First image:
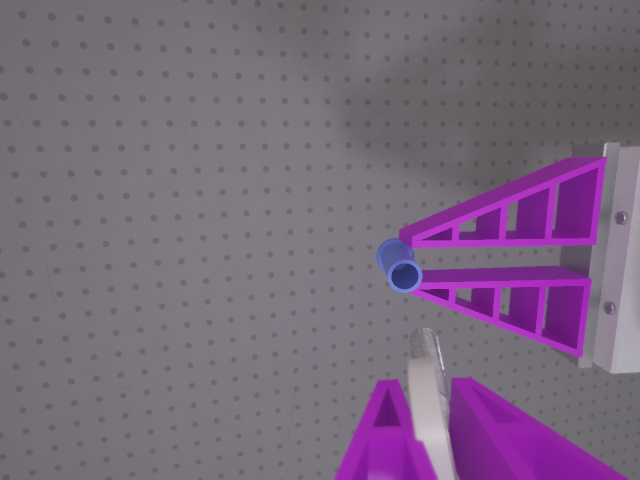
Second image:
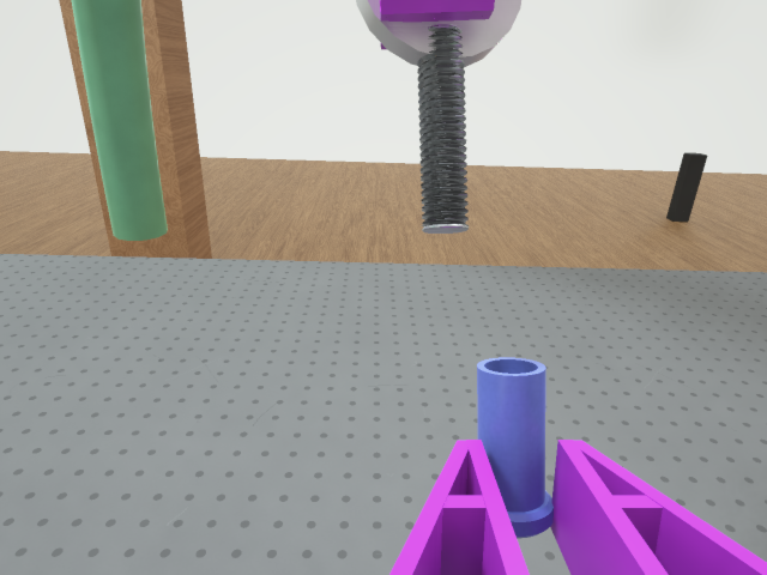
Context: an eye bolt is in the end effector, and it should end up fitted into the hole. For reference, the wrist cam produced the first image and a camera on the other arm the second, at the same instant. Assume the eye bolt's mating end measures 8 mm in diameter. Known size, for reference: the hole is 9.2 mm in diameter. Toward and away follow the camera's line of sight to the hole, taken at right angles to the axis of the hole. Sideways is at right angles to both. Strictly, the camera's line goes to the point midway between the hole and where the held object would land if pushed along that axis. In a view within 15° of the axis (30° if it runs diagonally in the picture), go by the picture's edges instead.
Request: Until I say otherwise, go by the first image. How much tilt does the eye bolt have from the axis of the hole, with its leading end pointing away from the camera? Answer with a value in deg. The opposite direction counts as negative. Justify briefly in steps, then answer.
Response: If it were straight, the eye bolt would be seen about 28° from end-on
It's seen about 25° from end-on
Its back end leans 28 - 25 = 3° nearer to the camera, so its leading end points further from the camera
=> 3
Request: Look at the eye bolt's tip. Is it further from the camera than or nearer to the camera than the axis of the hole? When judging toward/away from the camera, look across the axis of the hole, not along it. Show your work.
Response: The first image: leading end at [423, 339], hole at [404, 276]
The second image: leading end at [445, 230], hole at [510, 366]
Let g be the gap along the axis, d the offset away from the first image's camera, and s the offset to the right in the first image
s ≈ -2.9 mm
In the first image it looks 18.4 mm out along the axis: 0.33 g + 0.94 d + 0.03 s = 18.4
In the second image it looks 21.8 mm out along the axis: 0.96 g - 0.17 d - 0.21 s = 21.8
Solving: g = 24.1 mm, d = 11.2 mm
=> Further
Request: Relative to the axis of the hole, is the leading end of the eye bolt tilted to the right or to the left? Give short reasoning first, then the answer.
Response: Leading end at [423, 339]
50 mm back along its center line: [438, 465]
If it were straight, that would be at [480, 471]
The difference has a component of 36.1 px to the left
At about 5.89 px/mm, that's 36.1 / 5.89 = 6.1 mm
Its back end leans asin(6.1 / 50) = 7° that way, so its leading end points to the right
=> Right
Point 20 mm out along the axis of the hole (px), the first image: [415, 297]
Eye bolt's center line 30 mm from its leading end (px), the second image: [440, 51]
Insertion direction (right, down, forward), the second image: [0.03, 0.99, 0.12]
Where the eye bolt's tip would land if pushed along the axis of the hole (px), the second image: [447, 371]
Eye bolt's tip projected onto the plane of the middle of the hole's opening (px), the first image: [410, 308]
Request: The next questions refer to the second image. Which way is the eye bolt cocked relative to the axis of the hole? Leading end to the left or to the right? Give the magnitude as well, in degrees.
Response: Right, 1°
